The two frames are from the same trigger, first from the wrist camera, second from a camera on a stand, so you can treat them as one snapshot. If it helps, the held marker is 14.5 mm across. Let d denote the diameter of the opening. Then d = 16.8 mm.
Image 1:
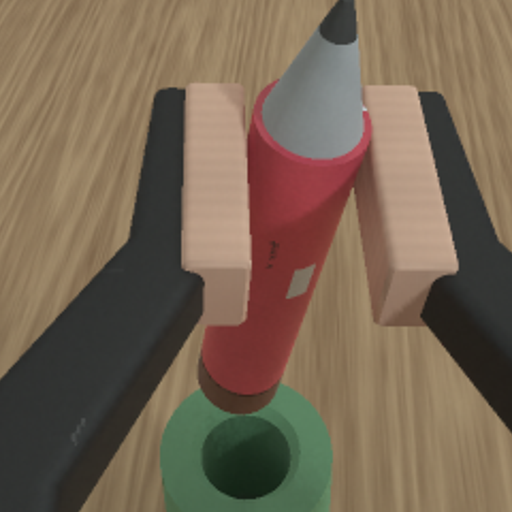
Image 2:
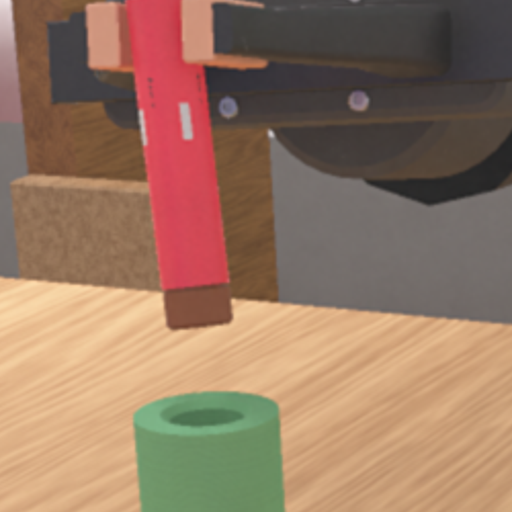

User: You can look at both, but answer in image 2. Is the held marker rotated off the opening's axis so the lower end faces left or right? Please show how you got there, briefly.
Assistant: Lower end at (200, 327)
50 mm back along its center line: (171, 90)
If it were straight, that would be at (183, 91)
The difference has a component of 12.5 px left
At about 4.81 px/mm, that's 12.5 / 4.81 = 2.6 mm
Its rear end leans asin(2.6 / 50) = 3° that way, so its lower end points right
Final answer: Right
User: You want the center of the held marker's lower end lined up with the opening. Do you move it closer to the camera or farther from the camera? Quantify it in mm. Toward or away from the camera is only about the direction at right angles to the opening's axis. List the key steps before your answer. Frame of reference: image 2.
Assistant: Image 2: lower end at (200, 327), opening at (206, 412)
Image 1: lower end at (237, 375), opening at (245, 450)
Let g be the gap along the axis, d the offset away from image 2's camera, and s the offset to the right in image 2
s ≈ 0.1 mm
In image 2 it looks 18.2 mm out along the axis: 0.96 g + 0.29 d = 18.2
In image 1 it looks 11.9 mm out along the axis: 0.53 g - 0.76 d - 0.37 s = 11.9
Solving: g = 19.6 mm, d = -2.1 mm
Final answer: 2.1 mm farther
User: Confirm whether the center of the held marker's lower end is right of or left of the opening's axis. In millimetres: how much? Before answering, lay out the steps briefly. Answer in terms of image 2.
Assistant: Lower end at (200, 327), opening at (206, 412)
Gap along the axis ≈ 19.6 mm
Pushed straight in, it lands at (206, 414)
Its miss has a component of 0.5 px right
Scale that way ≈ 4.59 px/mm
Offset = 0.5 / 4.59 = 0.1 mm
Final answer: 0.1 mm right
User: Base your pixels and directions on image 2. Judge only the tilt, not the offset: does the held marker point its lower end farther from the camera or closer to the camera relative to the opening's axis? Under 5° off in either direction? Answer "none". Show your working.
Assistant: If it were straight, the held marker would be seen about 75° from end-on
It's seen about 89° from end-on
Its rear end leans 89 - 75 = 14° farther from the camera, so its lower end points closer to the camera
Final answer: Closer
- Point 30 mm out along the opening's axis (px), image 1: (241, 344)
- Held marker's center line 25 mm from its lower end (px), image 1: (258, 303)
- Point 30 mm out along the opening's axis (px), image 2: (196, 277)
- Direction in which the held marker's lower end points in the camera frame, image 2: [0.11, 0.98, 0.15]
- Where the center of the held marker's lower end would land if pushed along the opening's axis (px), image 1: (240, 442)
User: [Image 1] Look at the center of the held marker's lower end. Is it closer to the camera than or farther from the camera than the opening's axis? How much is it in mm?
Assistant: 1.7 mm farther
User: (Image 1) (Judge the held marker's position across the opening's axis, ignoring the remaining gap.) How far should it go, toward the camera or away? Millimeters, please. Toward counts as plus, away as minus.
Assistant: +1.7 mm
